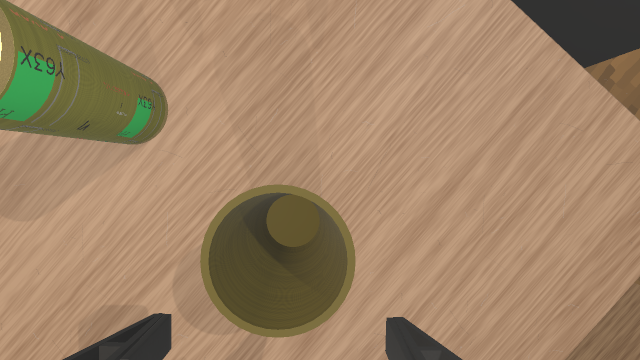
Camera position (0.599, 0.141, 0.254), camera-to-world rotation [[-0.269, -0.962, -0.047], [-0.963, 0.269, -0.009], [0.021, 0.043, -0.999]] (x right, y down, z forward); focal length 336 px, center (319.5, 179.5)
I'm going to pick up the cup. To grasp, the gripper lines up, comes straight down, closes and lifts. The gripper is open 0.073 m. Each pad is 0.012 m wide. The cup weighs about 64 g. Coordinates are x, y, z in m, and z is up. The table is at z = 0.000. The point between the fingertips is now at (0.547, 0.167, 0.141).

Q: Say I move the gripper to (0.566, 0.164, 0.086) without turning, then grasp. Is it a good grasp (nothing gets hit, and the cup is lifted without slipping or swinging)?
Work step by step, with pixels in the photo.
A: Open fingertips: (213, 238) and (358, 241)
Their height above the table: 0.086 m
Way in: clear.
The fingers overlap it by 0.025 m from their tips.
Width at the pads: 0.065 m
Once gripped, the pads press on it head-on.
Weight: about 64 g
Center of mass: (288, 234), 0.006 m horizontally from the middle of where it's gripped
The pads can hold that.
Answer: Yes

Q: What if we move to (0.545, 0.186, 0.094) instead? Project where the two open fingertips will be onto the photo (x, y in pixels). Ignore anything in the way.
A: (175, 297) and (327, 299)

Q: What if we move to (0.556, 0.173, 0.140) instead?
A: (148, 308) and (361, 312)

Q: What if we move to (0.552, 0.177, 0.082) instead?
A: (198, 269) and (340, 271)

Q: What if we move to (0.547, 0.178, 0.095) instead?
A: (190, 289) and (343, 292)

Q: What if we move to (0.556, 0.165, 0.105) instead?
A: (203, 269) and (366, 272)

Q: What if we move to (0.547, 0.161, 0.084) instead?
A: (230, 272) and (373, 275)
